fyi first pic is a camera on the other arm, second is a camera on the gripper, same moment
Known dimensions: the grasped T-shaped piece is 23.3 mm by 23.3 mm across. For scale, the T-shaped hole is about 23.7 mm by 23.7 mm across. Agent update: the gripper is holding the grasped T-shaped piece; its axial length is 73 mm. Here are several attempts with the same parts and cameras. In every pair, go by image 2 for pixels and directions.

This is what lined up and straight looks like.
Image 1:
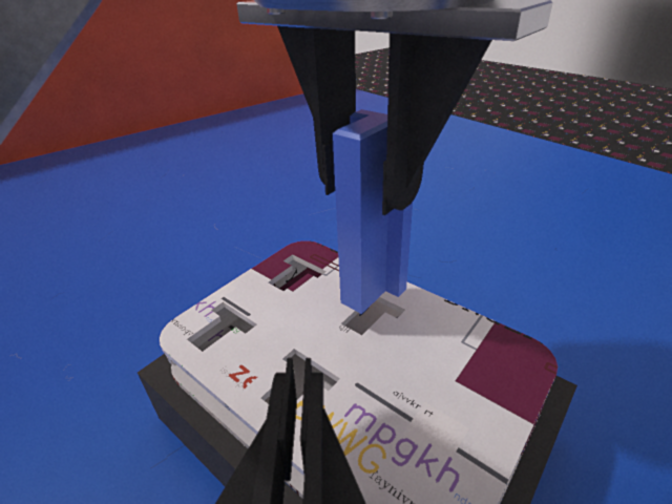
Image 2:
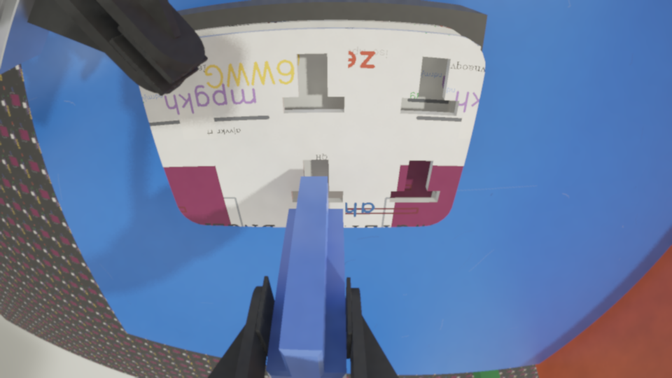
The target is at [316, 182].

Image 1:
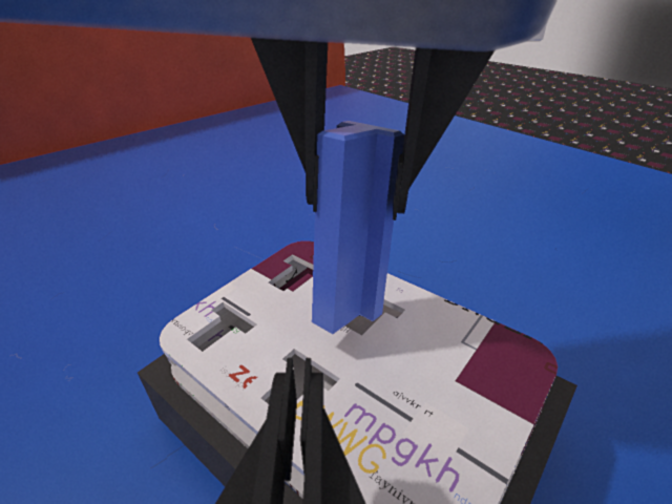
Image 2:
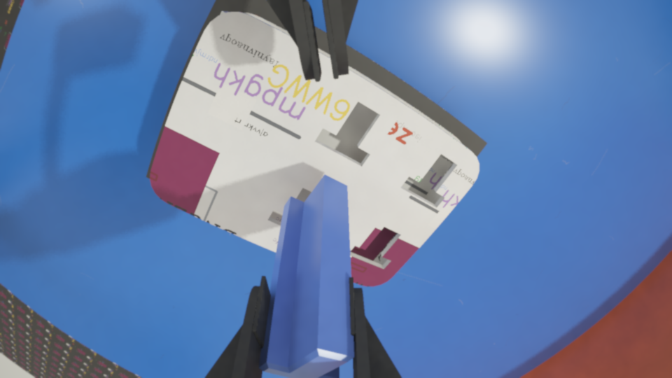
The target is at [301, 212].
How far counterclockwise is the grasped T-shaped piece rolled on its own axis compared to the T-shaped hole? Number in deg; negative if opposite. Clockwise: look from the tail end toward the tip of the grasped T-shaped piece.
0

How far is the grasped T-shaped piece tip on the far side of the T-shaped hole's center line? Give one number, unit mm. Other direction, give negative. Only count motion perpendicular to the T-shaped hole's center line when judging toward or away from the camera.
-14.2

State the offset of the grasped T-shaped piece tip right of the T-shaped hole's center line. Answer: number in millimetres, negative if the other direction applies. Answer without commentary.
9.1
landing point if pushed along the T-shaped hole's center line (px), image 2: [320, 185]
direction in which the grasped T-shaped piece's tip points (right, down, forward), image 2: [0.00, -0.62, 0.79]

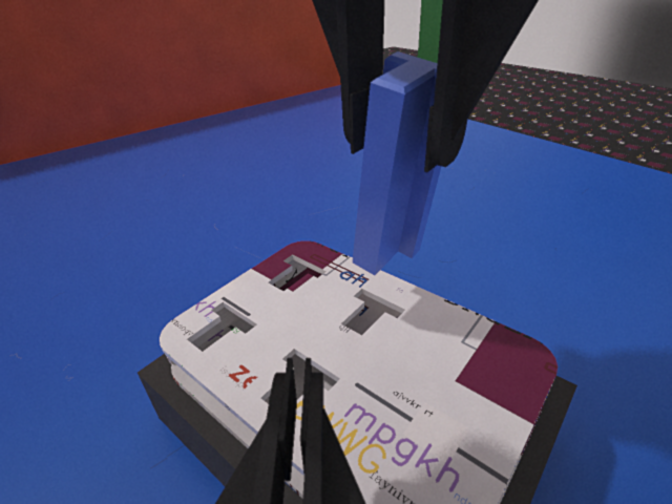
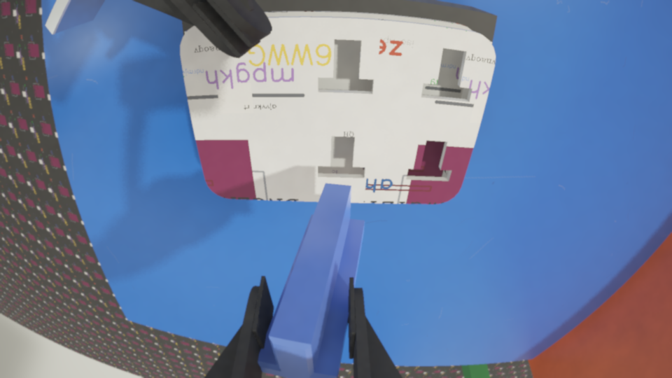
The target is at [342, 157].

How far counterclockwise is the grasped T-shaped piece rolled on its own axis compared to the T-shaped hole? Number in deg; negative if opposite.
2

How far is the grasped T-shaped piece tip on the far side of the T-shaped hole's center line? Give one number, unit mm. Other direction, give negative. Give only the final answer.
5.4

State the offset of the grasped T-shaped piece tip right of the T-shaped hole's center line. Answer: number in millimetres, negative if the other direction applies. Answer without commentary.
-2.0
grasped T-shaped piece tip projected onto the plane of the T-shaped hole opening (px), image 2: [338, 167]
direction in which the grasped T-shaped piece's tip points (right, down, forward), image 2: [0.17, -0.54, 0.82]

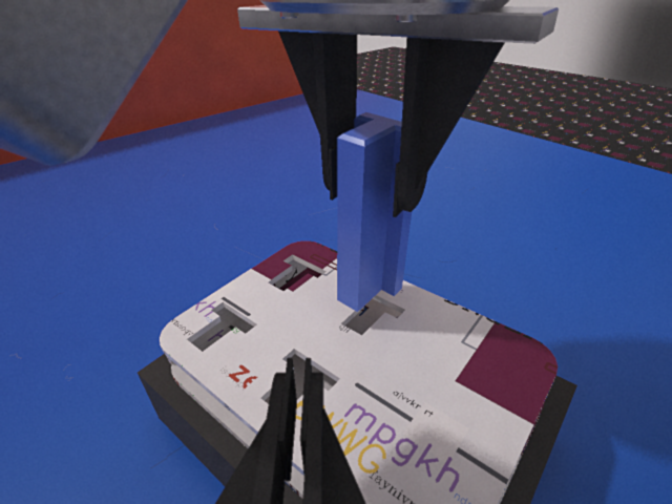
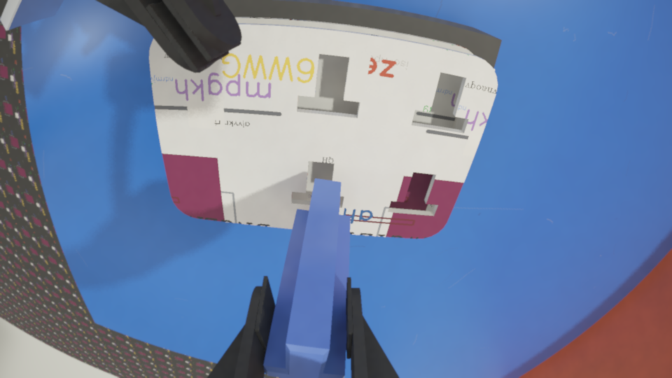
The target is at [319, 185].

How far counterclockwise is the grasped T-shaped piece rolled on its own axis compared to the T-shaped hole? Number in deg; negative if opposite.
0

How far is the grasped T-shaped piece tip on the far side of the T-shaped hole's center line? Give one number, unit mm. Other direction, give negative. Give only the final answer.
1.7

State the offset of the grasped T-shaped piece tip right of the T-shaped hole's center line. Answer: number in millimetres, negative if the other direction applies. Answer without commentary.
3.0
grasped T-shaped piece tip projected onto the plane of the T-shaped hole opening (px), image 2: [325, 188]
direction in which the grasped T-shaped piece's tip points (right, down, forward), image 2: [0.05, -0.58, 0.81]

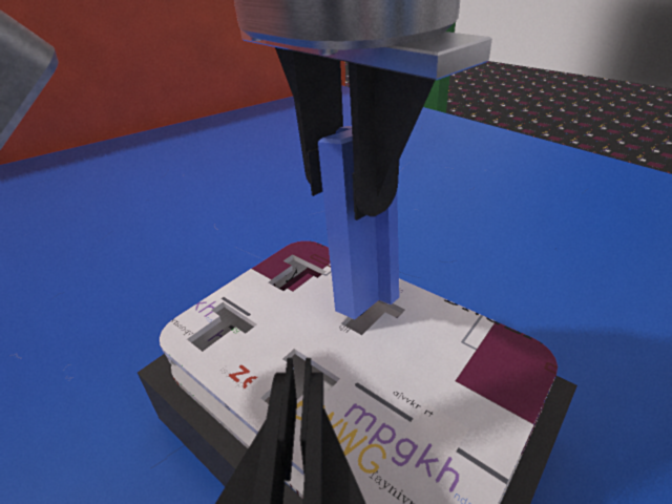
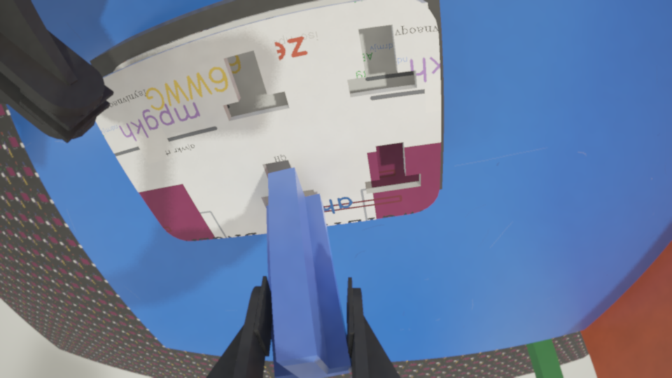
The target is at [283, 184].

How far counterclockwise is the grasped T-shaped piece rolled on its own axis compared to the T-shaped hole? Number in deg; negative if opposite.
0

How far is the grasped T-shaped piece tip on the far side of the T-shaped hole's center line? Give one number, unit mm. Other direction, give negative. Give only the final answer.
-1.4

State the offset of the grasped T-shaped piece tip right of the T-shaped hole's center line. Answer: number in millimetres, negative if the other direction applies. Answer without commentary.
2.7
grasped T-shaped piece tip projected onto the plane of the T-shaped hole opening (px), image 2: [290, 183]
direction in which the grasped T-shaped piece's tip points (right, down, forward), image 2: [-0.16, -0.69, 0.70]

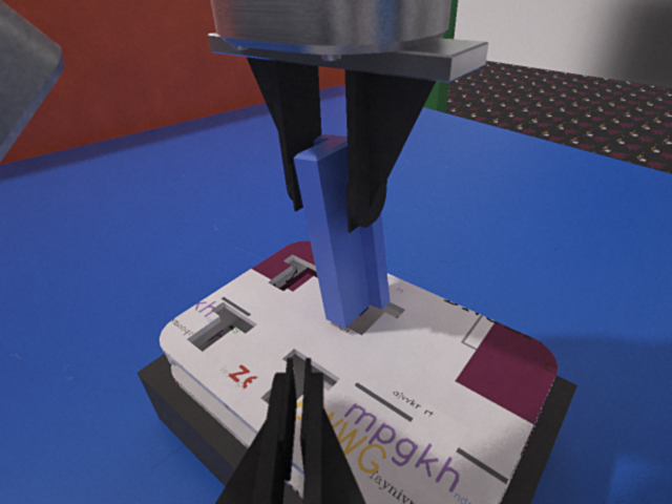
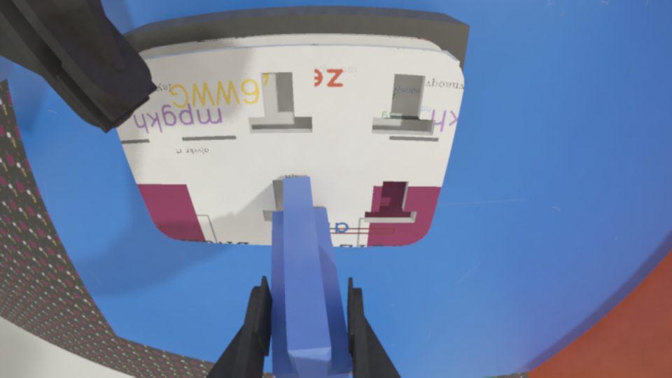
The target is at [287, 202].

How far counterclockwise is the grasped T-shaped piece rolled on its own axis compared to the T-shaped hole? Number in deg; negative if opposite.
0

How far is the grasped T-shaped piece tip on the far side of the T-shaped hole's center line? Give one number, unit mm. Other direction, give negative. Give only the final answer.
-4.7

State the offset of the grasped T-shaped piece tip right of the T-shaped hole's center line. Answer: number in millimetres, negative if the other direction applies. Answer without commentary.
4.3
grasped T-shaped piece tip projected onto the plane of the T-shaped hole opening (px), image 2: [298, 195]
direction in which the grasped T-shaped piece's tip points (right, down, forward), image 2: [-0.13, -0.61, 0.78]
